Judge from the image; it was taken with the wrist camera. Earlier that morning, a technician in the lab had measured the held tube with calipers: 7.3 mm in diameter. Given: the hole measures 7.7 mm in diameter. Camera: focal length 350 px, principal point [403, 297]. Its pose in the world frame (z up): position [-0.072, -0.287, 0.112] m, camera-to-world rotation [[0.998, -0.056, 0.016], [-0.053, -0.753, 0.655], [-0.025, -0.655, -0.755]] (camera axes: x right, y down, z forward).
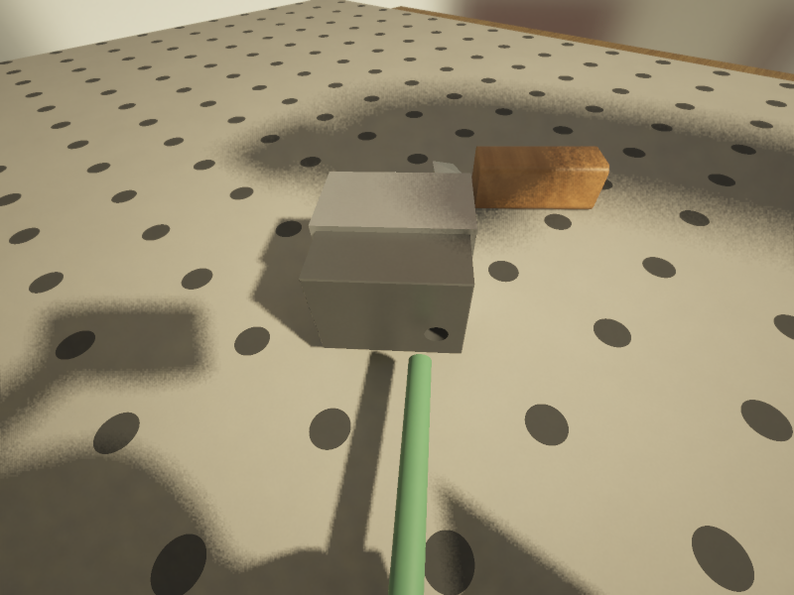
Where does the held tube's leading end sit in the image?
[420, 360]

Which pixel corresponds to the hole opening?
[436, 334]

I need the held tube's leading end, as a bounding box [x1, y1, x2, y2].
[408, 353, 431, 367]

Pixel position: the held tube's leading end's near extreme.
[420, 354]

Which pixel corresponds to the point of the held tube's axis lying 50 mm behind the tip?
[408, 556]

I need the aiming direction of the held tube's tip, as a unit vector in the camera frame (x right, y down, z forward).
[0.08, -0.72, 0.69]

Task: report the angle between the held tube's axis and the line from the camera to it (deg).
56°

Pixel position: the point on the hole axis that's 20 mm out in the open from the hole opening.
[436, 392]

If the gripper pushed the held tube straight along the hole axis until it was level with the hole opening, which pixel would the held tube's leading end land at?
[420, 340]

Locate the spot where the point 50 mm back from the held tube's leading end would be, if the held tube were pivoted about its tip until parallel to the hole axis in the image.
[412, 558]

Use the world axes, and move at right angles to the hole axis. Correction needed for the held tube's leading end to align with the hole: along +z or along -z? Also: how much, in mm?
+z, 3.8 mm

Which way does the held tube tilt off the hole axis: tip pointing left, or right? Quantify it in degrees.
right, 1°

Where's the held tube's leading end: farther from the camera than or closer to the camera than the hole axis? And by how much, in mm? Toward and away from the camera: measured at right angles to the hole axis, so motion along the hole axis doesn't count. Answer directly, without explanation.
farther, 3.7 mm

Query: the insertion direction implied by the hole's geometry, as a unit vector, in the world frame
[0.12, 0.99, 0.00]

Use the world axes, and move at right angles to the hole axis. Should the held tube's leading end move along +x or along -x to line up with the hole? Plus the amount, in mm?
+x, 4.9 mm

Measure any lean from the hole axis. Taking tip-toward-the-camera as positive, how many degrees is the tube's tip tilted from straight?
-3 degrees

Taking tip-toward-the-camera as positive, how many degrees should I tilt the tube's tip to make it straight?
3 degrees

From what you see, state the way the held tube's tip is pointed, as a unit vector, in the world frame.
[0.14, 0.99, -0.05]

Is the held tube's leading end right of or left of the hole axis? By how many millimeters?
left, 5.0 mm

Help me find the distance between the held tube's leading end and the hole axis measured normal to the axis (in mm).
6.2 mm
